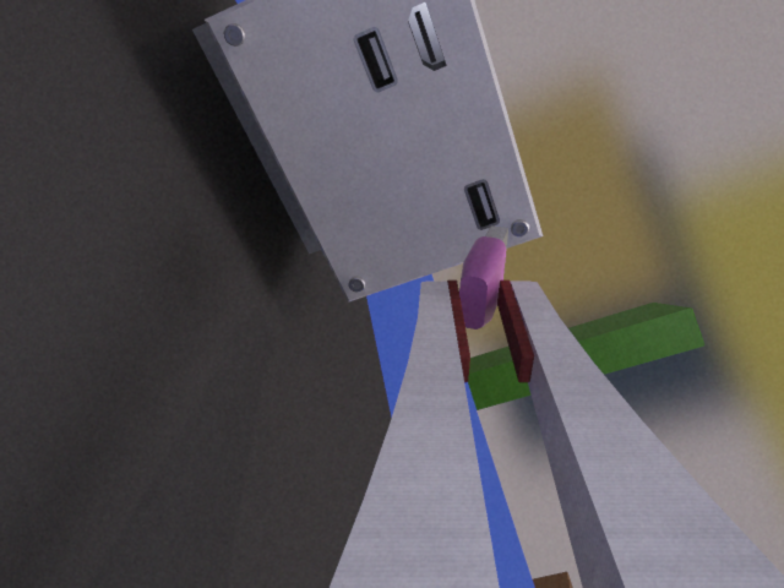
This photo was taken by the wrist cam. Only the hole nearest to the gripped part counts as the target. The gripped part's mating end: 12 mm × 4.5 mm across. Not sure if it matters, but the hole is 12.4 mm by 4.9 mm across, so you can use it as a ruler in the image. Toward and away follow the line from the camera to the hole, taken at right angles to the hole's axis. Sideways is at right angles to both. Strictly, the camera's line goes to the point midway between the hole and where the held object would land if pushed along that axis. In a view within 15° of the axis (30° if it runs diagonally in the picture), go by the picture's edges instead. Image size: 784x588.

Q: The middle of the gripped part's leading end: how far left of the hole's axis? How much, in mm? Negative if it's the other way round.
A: -0.3
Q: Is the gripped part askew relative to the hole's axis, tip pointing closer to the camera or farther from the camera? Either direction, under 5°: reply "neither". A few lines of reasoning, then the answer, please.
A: Tip at [497, 248]
20 mm back along its center line: [481, 283]
If it were straight, that would be at [510, 288]
The difference has a component of 10.5 px closer to the camera
At about 3.89 px/mm, that's 10.5 / 3.89 = 2.7 mm
Its rear end leans asin(2.7 / 20) = 8° that way, so its tip points farther from the camera
Answer: Farther
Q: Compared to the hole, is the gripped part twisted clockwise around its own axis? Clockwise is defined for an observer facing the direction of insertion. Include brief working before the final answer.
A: Across its tip, its midline runs from [488, 247] to [506, 249]
Matched to the hole, that would run from [488, 250] to [506, 246]
So it's rolled about 22° clockwise
Answer: Yes
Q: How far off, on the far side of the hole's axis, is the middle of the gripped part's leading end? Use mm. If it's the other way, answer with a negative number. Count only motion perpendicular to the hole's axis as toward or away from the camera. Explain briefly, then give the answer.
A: Tip at [497, 248], hole at [482, 205]
Gap along the axis ≈ 16.9 mm
Pushed straight in, it lands at [488, 221]
Its miss has a component of 18.0 px farther from the camera
Scale that way ≈ 3.36 px/mm
Offset = 18.0 / 3.36 = 5.4 mm
Answer: 5.4
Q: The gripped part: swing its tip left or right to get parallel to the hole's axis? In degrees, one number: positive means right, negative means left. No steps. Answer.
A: -17
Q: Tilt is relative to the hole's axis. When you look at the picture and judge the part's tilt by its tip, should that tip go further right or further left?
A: The tip should go further left.
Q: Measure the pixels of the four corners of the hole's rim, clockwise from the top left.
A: [466, 188], [484, 181], [497, 221], [480, 227]
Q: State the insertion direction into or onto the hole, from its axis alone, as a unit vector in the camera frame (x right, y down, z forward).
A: [0.01, -0.51, 0.86]
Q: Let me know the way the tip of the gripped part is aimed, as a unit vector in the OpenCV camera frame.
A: [0.33, -0.46, 0.83]
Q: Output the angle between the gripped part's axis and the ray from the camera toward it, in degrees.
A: 25°
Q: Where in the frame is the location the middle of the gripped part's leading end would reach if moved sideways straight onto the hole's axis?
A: [490, 230]
